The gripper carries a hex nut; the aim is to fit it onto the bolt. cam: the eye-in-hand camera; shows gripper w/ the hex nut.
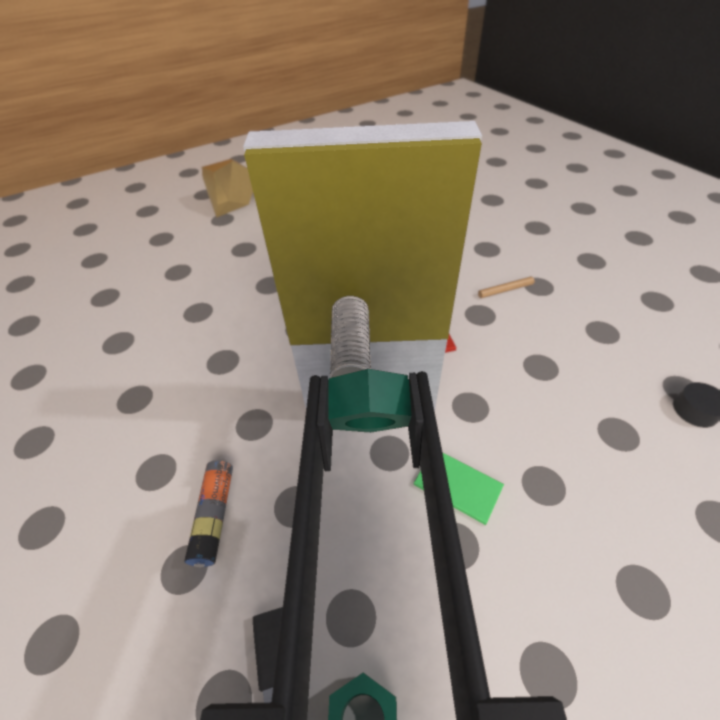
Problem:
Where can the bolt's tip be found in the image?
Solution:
(350, 378)
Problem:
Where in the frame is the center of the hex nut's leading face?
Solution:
(368, 383)
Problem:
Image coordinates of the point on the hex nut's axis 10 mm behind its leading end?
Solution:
(369, 412)
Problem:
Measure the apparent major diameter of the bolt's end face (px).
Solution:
38
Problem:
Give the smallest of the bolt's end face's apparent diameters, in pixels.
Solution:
24
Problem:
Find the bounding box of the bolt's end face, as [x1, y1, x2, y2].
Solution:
[331, 366, 369, 390]
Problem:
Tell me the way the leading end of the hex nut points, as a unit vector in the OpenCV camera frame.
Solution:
[-0.03, -0.93, 0.37]
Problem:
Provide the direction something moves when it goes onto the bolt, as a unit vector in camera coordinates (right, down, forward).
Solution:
[-0.02, -0.76, 0.65]
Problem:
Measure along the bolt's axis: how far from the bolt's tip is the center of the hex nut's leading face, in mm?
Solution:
11.7 mm
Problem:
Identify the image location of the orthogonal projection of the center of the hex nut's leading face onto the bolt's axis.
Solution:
(350, 404)
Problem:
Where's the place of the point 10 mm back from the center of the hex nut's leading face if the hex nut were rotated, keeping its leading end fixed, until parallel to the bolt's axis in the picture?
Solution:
(369, 408)
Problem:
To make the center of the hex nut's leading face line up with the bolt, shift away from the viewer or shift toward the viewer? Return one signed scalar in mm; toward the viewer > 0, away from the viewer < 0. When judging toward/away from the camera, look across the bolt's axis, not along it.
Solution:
-12.1
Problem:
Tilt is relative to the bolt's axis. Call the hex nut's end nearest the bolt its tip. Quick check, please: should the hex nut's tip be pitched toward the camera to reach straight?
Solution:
No
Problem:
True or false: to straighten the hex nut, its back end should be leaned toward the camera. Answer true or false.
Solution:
true
